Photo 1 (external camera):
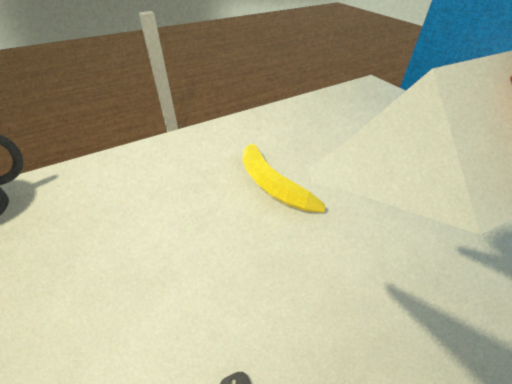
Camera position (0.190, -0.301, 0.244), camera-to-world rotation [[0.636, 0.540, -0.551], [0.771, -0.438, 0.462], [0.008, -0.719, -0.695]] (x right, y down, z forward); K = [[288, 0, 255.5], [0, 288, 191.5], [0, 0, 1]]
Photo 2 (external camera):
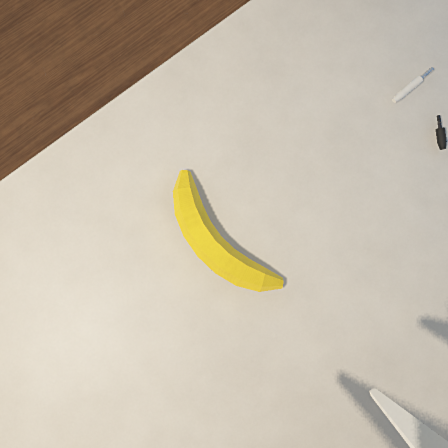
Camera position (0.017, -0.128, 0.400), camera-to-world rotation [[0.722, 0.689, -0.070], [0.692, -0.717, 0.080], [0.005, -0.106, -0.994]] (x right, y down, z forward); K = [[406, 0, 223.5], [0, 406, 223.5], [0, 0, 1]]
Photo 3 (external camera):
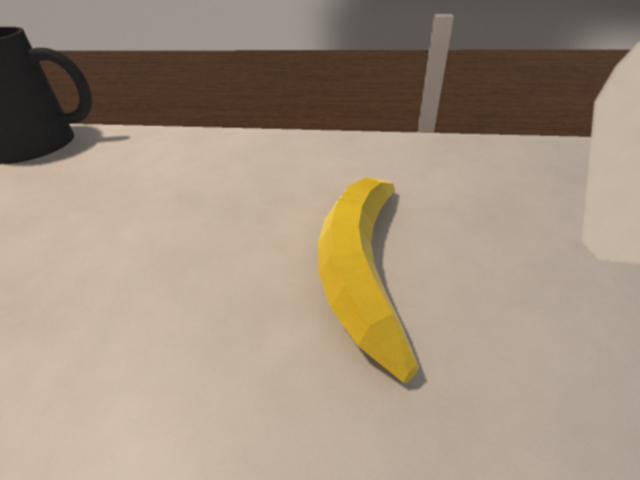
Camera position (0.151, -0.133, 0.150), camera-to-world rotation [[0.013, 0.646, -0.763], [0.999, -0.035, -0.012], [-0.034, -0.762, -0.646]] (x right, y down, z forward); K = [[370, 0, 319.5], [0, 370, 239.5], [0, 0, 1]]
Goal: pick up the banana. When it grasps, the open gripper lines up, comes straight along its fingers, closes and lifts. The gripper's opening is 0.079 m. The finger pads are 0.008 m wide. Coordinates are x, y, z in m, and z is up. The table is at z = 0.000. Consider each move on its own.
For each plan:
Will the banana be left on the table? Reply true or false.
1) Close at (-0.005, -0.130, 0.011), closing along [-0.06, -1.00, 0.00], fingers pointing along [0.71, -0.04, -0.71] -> false
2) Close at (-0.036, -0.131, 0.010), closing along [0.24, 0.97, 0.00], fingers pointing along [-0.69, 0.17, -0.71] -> false
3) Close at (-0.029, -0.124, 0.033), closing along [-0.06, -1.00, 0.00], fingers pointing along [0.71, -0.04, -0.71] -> true
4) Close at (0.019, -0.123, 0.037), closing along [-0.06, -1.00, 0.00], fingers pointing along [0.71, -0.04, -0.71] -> true
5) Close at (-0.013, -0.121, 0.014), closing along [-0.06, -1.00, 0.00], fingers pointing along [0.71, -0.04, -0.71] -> false
